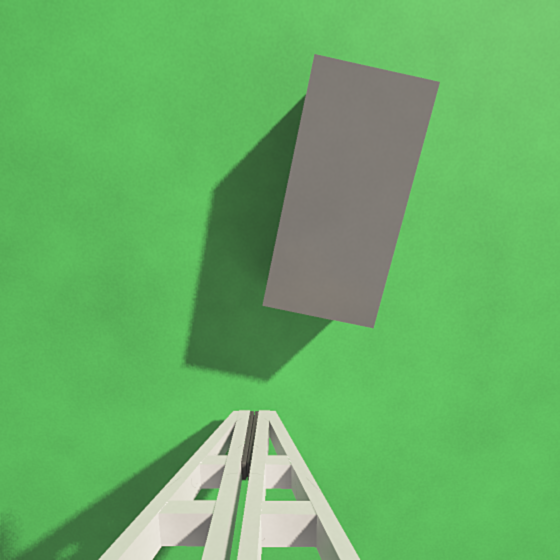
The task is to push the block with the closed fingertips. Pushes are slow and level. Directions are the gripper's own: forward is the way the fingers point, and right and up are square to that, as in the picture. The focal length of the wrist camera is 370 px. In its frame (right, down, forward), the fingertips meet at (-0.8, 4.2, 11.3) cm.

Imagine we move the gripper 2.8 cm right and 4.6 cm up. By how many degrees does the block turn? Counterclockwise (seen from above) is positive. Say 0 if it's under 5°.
15

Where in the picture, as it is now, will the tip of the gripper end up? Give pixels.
(352, 270)

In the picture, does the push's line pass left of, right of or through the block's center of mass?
Right of it

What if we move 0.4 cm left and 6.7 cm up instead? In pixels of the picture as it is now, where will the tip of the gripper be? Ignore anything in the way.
(234, 195)
